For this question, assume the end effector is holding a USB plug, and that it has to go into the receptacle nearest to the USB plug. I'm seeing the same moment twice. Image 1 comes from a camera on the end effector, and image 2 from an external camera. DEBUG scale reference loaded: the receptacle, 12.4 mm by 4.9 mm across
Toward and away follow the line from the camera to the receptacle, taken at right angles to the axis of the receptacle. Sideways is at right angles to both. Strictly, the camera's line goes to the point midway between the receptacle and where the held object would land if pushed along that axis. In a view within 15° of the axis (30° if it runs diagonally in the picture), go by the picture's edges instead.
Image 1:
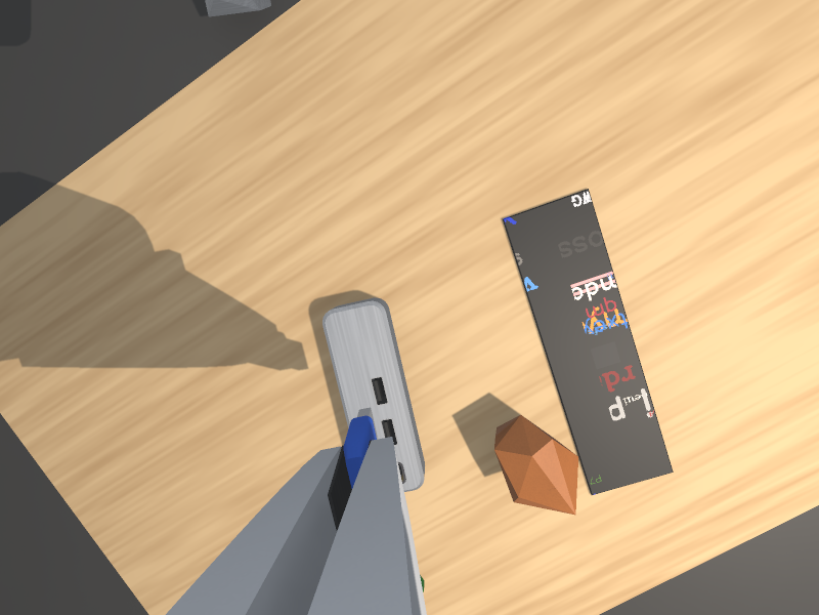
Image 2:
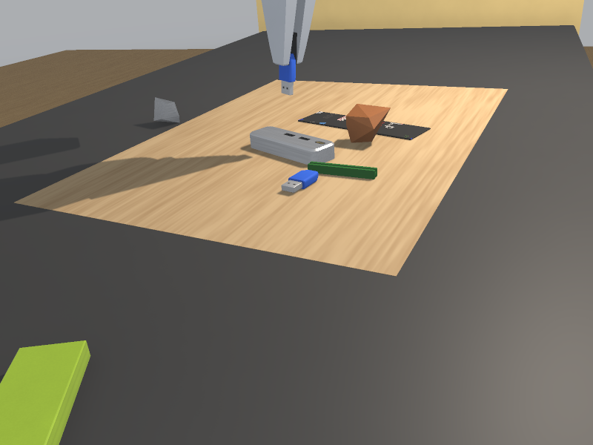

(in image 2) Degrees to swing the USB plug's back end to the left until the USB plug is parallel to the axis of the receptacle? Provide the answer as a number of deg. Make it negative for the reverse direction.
5
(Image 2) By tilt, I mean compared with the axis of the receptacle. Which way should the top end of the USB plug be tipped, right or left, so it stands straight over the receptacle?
It should be tipped left.
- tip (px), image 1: (368, 423)
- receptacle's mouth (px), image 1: (379, 391)
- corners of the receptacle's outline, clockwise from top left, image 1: (371, 379), (381, 376), (387, 403), (377, 405)
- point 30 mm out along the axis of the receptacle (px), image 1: (369, 415)
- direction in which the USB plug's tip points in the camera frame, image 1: [-0.01, -0.17, 0.99]
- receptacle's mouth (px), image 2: (289, 134)
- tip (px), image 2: (287, 93)
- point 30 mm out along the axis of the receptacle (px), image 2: (287, 103)
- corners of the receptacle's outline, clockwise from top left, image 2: (283, 134), (286, 133), (295, 135), (292, 136)
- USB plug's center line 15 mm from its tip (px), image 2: (287, 77)
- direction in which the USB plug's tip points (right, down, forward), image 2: [-0.02, 0.90, 0.44]
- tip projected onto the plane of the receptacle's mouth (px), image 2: (290, 134)
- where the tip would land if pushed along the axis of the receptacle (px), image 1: (381, 390)
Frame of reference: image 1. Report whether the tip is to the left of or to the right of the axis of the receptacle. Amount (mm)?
0.7 mm right
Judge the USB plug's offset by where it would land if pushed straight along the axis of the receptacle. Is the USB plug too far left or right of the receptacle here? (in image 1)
right
